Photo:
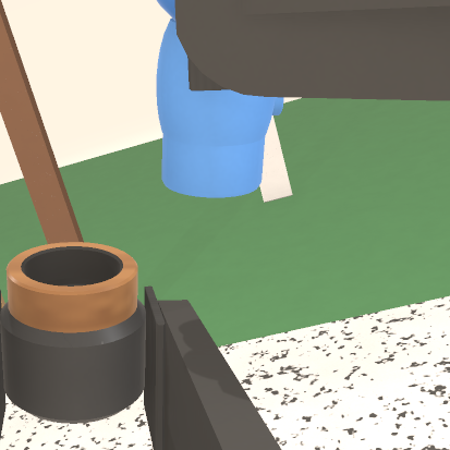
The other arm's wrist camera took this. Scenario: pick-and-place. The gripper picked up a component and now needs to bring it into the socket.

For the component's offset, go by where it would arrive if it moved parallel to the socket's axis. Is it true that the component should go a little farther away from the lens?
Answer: Yes
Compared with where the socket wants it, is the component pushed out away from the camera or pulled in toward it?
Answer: Pulled in
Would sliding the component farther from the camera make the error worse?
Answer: No
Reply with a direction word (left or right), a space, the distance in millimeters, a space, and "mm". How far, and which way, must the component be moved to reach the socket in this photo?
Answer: left 21.1 mm
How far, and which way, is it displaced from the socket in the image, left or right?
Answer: 21.1 mm right
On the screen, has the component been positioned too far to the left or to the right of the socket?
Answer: It has been positioned too far to the right.
